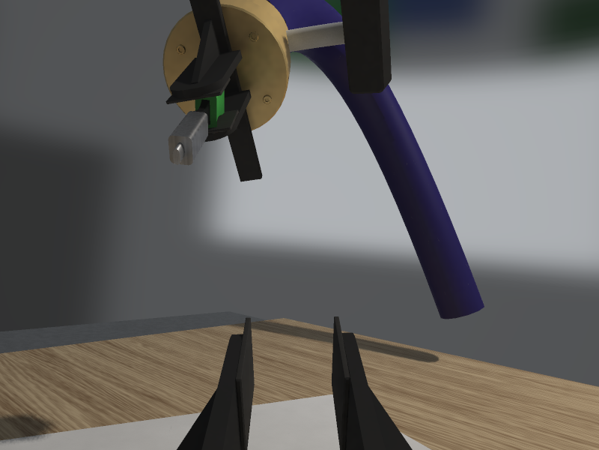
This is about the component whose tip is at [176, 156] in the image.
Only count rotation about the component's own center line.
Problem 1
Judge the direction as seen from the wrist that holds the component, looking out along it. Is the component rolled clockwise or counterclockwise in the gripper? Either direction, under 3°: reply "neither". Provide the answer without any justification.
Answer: Counterclockwise
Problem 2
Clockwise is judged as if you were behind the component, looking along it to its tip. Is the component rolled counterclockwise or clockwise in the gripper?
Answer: Counterclockwise
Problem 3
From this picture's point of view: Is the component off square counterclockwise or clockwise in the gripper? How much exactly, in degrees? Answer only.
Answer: Clockwise, 15°
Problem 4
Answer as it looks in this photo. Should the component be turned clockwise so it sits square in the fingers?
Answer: No
